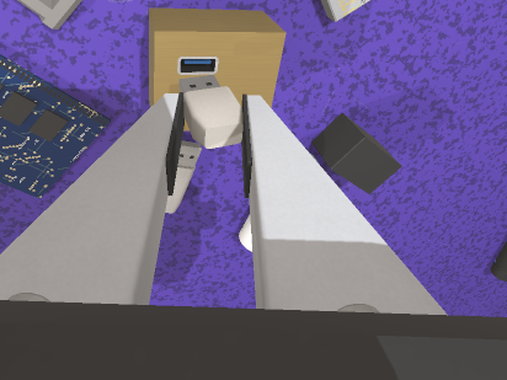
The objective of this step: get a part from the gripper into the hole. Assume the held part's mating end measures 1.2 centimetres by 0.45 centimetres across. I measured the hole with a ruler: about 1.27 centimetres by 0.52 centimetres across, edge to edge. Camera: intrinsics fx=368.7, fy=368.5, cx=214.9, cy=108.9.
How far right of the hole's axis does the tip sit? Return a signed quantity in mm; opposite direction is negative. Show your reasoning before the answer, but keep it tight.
Tip at (196, 82), hole at (197, 65)
Gap along the axis ≈ 10.1 mm
Pushed straight in, it lands at (191, 69)
Its miss has a component of 7.4 px left
Scale that way ≈ 2.8 px/mm
Offset = 7.4 / 2.8 = 2.6 mm
=> -2.6
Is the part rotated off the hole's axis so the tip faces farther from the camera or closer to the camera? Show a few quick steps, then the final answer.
Tip at (196, 82)
20 mm back along its center line: (213, 116)
If it were straight, that would be at (208, 114)
The difference has a component of 4.1 px farther from the camera
At about 2.8 px/mm, that's 4.1 / 2.8 = 1.5 mm
Its rear end leans asin(1.5 / 20) = 4° that way, so its tip points closer to the camera
=> closer
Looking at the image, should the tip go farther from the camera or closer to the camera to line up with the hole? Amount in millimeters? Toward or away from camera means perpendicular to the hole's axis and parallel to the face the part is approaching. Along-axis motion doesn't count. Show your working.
Tip at (196, 82), hole at (197, 65)
Gap along the axis ≈ 10.1 mm
Pushed straight in, it lands at (191, 69)
Its miss has a component of 0.8 px farther from the camera
Scale that way ≈ 2.5 px/mm
Offset = 0.8 / 2.5 = 0.3 mm
=> closer, 0.3 mm
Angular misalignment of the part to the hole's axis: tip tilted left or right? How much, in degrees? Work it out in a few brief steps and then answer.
Tip at (196, 82)
20 mm back along its center line: (213, 116)
If it were straight, that would be at (208, 114)
The difference has a component of 3.9 px right
At about 3.43 px/mm, that's 3.9 / 3.43 = 1.1 mm
Its rear end leans asin(1.1 / 20) = 3° that way, so its tip points left
=> left, 3°
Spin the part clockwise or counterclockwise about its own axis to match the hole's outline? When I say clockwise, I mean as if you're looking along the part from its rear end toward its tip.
clockwise
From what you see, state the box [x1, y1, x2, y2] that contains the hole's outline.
[180, 58, 215, 72]
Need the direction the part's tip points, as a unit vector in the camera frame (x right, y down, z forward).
[-0.29, -0.56, 0.78]
